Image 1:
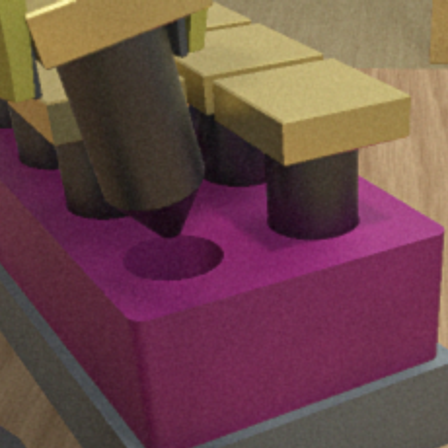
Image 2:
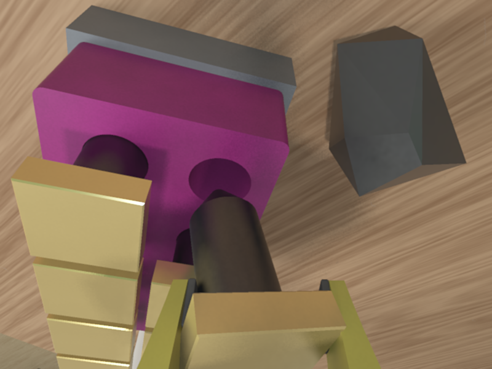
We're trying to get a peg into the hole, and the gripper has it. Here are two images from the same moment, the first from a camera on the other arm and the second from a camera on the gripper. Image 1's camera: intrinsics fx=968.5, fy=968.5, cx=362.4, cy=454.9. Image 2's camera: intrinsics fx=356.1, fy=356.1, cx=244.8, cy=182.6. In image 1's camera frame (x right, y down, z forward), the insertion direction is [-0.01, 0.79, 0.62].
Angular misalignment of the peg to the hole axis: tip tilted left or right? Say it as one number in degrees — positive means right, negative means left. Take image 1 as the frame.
+9
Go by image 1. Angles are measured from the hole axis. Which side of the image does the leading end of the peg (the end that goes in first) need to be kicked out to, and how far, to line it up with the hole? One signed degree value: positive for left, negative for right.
9°
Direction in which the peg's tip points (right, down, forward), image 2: [-0.20, -0.64, 0.74]
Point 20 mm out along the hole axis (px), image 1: [164, 182]
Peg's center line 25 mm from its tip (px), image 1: [141, 142]
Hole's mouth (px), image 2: [219, 182]
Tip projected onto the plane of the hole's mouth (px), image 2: [219, 182]
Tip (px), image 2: [218, 194]
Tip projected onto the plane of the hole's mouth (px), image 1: [174, 256]
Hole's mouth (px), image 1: [173, 257]
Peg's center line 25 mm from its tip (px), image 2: [228, 243]
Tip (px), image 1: [170, 231]
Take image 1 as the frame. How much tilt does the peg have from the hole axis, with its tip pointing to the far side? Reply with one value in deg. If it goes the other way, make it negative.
+9
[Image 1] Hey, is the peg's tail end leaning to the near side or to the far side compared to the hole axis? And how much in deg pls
9 deg to the near side
